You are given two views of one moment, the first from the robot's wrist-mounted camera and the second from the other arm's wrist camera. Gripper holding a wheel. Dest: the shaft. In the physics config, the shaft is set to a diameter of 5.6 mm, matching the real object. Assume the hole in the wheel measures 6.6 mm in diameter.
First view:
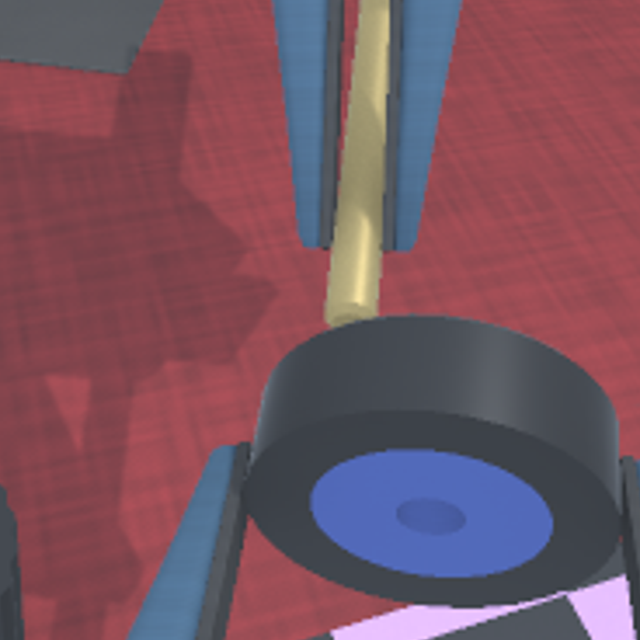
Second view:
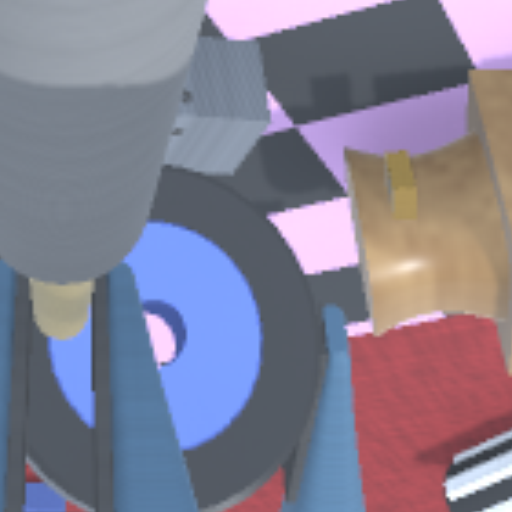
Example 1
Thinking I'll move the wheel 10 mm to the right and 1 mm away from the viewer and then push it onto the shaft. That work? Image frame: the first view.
Not yet. That move goes the wrong way. Tilt the wheel's rear end 3 deg to the right, pivoting on its leading end. Move the wheel 10 mm to the left and 1 mm away from the viewer. Then slide it straight on.
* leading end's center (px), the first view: [439, 417]
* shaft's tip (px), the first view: [349, 324]
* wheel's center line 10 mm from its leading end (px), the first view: [430, 513]
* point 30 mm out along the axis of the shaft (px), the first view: [321, 615]
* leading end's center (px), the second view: [155, 332]
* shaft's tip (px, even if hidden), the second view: [61, 310]
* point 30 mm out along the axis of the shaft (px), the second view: [61, 345]
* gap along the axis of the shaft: 11 mm
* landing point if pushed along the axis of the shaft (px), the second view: [161, 319]
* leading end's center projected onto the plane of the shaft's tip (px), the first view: [443, 325]
